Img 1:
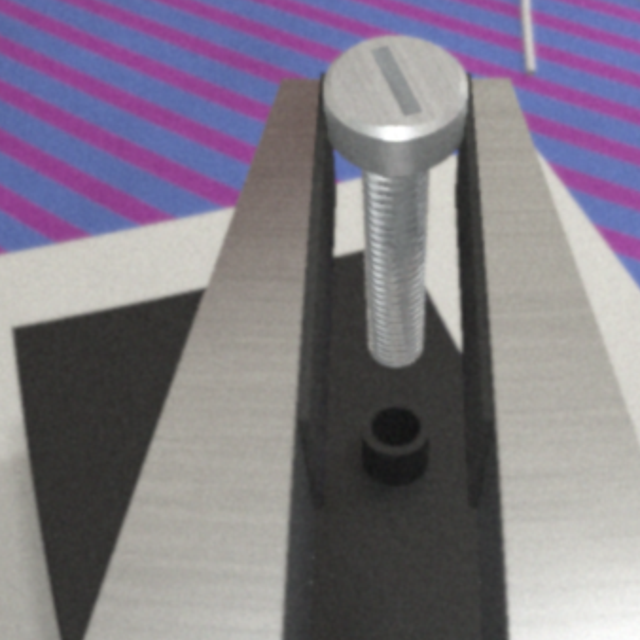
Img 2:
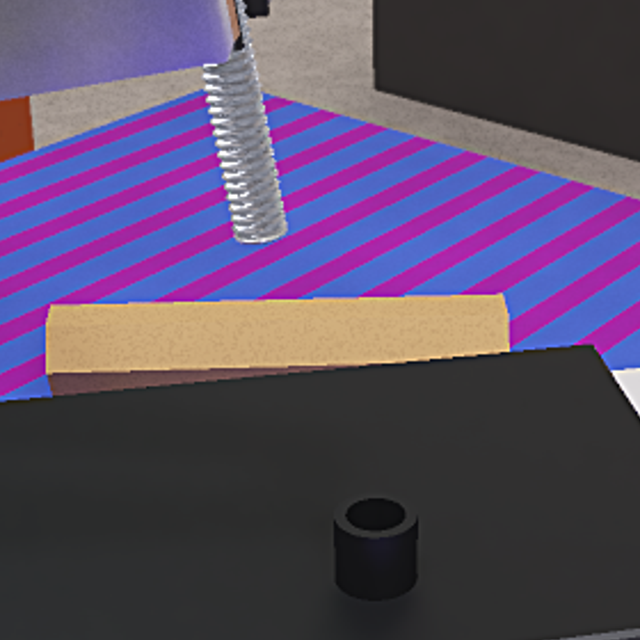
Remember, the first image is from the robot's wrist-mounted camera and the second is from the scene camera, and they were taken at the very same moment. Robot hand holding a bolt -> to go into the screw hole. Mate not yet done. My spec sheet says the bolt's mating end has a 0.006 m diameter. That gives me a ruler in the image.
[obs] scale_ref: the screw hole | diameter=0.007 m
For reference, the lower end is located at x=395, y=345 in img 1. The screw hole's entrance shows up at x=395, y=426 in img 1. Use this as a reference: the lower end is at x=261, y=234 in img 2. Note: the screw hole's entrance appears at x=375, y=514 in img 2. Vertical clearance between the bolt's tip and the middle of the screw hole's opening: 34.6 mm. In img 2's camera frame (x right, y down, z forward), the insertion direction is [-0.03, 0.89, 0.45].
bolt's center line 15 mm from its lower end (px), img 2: x=235, y=103

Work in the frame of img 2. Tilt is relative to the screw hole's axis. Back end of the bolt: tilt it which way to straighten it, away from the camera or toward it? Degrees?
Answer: Toward the camera, 2°
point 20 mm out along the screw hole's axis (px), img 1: x=396, y=340
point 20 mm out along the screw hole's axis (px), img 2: x=375, y=362

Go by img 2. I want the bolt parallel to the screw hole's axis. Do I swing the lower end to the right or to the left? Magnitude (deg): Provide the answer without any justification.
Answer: left, 8 degrees

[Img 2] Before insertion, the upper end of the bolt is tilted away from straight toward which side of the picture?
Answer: Left
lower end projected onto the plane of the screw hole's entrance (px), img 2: x=271, y=505
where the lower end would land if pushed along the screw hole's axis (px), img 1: x=394, y=500

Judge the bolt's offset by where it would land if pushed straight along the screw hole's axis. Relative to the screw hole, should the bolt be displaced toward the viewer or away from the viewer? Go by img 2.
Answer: Toward the viewer

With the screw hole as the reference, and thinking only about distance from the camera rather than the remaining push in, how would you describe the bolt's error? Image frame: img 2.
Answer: Further from the camera than the target
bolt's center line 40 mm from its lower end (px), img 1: x=395, y=93

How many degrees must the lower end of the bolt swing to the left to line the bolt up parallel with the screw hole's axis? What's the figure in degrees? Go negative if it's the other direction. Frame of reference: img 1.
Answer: 0
